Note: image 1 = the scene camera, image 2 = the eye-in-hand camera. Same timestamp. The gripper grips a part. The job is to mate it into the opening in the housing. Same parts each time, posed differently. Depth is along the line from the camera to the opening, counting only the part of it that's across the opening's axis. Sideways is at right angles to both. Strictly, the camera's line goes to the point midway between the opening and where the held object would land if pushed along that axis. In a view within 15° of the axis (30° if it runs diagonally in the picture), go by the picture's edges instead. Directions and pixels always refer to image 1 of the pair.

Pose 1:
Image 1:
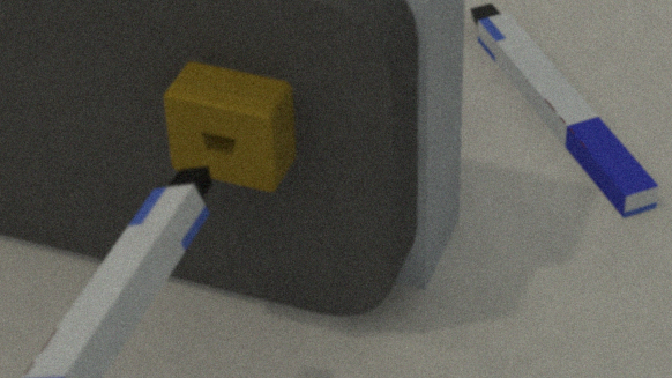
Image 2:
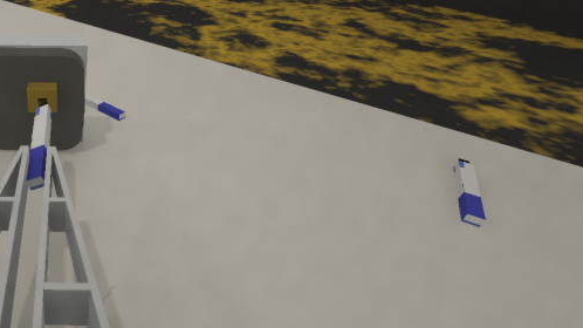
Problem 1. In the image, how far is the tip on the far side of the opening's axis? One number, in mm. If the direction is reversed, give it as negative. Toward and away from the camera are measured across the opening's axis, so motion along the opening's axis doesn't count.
-3.1
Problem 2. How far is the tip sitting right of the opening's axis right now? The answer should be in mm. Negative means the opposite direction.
0.1
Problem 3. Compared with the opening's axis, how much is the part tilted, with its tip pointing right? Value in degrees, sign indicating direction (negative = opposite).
0
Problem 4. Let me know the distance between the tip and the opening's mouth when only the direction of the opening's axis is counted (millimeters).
8.7

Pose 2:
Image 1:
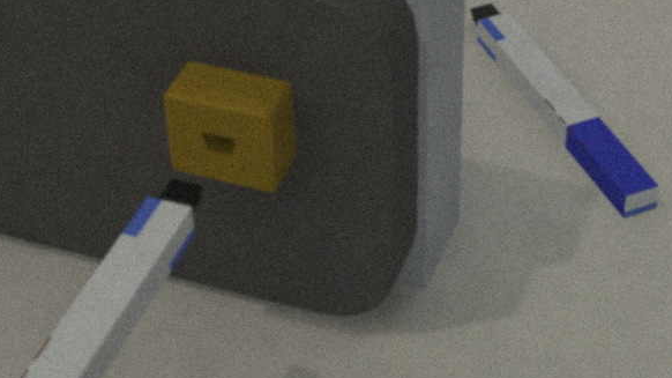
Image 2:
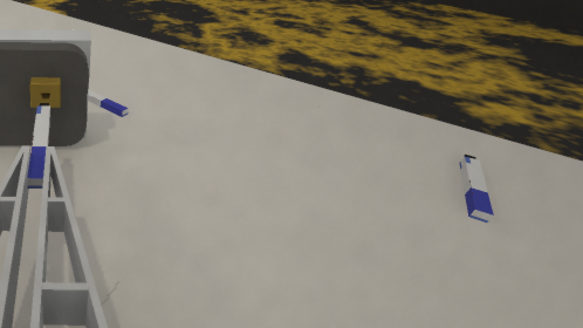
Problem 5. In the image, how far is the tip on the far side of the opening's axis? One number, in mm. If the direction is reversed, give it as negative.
0.0
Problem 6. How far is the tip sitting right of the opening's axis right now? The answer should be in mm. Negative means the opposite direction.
0.0
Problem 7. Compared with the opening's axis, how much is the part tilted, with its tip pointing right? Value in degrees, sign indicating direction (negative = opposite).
0
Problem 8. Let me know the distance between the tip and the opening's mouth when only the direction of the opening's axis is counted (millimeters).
8.8

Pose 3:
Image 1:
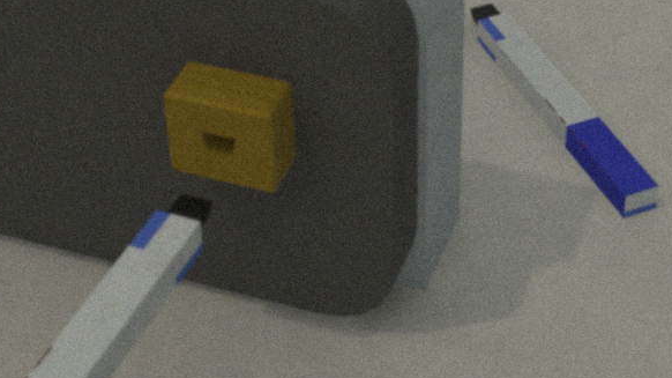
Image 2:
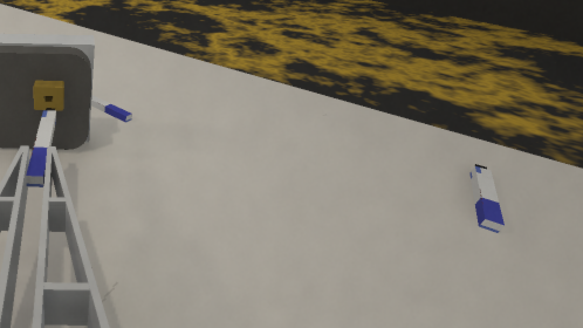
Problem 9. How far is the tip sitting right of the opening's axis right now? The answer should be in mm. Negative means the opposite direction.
2.0
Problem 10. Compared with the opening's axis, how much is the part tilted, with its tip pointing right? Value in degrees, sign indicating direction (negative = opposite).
3
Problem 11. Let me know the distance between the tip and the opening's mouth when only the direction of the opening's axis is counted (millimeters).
10.1

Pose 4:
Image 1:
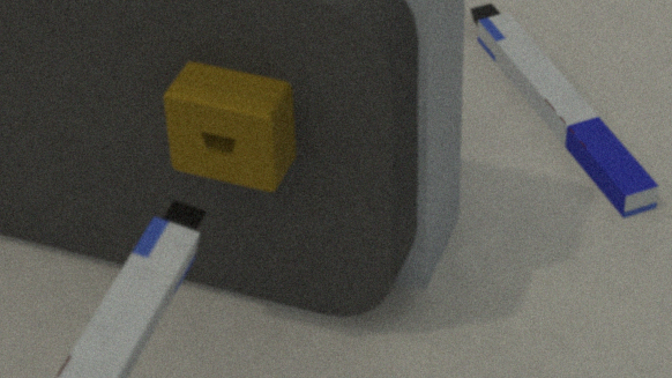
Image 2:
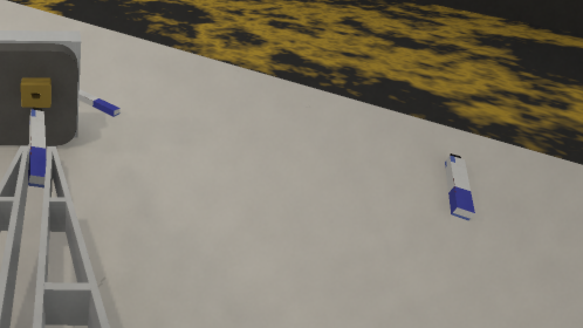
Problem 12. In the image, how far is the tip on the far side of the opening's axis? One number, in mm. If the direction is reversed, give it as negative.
0.5
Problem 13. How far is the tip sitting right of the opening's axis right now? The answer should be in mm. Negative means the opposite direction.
1.6
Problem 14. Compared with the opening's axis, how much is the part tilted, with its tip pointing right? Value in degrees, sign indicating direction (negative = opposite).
-2
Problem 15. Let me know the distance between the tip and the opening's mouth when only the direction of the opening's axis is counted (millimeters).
11.3
